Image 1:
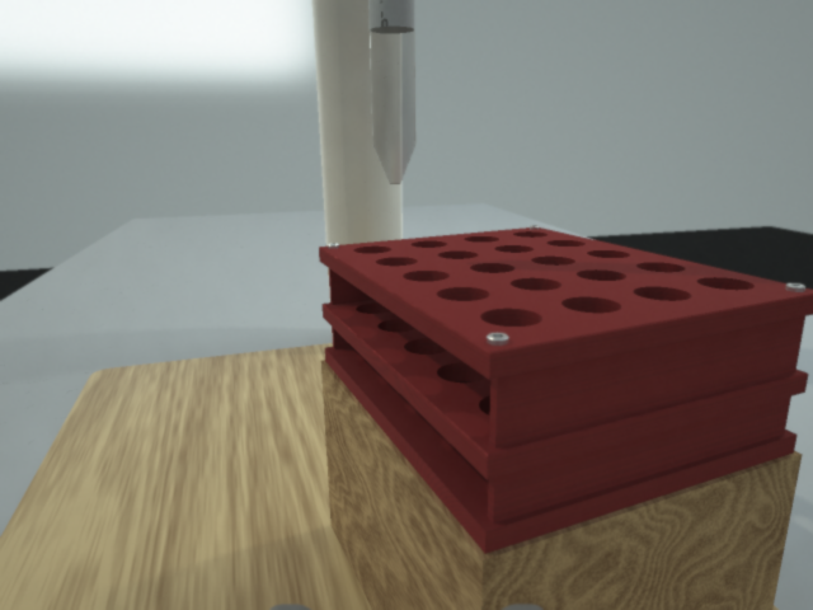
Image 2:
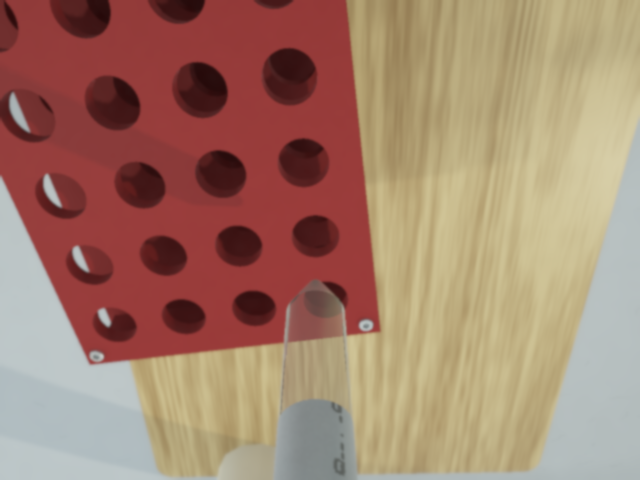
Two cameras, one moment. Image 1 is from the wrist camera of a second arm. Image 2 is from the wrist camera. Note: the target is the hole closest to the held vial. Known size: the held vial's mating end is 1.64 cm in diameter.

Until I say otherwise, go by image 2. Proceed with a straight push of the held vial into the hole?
Yes. It's lined up and straight, so guide it straight in.

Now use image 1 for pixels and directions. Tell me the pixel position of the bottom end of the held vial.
(395, 183)

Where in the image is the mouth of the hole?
(396, 261)

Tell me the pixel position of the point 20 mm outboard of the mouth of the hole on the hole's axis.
(395, 211)

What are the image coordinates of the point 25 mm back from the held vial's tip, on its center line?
(393, 116)

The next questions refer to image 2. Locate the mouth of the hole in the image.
(315, 236)

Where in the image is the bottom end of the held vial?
(315, 285)

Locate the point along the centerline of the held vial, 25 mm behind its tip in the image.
(315, 337)

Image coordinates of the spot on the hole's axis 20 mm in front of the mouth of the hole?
(315, 266)

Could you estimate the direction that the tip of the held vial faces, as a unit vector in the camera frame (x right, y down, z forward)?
[0.00, -0.50, 0.86]

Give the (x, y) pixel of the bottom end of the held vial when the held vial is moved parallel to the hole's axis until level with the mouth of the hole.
(315, 236)

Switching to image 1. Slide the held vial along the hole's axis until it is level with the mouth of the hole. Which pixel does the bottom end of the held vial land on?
(396, 261)
